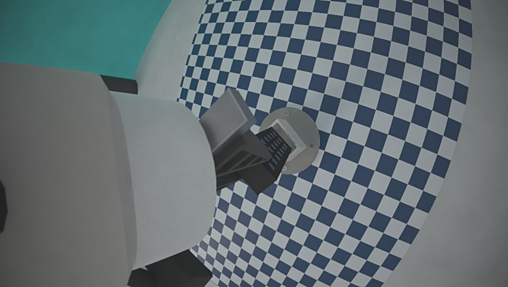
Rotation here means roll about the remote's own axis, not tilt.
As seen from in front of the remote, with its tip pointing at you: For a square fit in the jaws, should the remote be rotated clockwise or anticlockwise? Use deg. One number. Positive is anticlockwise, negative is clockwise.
4
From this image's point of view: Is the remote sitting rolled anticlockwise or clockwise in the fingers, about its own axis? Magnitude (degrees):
4° anticlockwise
